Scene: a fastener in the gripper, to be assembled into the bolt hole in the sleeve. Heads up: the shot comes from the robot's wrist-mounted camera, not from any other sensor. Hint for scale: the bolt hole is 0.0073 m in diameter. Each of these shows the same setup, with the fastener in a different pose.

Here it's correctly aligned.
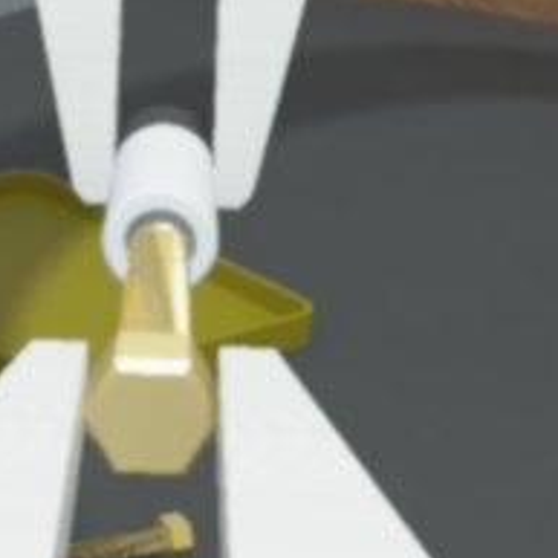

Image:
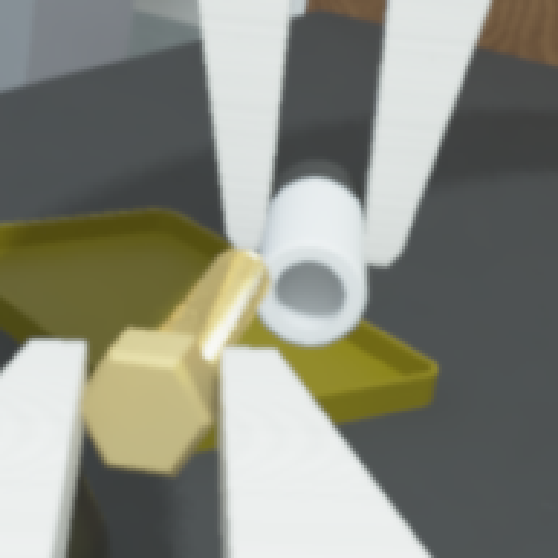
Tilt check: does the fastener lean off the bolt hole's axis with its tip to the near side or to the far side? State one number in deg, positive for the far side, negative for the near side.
2
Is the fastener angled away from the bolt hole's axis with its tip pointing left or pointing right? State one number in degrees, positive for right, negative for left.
8
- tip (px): (241, 278)
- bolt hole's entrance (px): (309, 294)
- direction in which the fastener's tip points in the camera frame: [0.26, -0.20, 0.94]
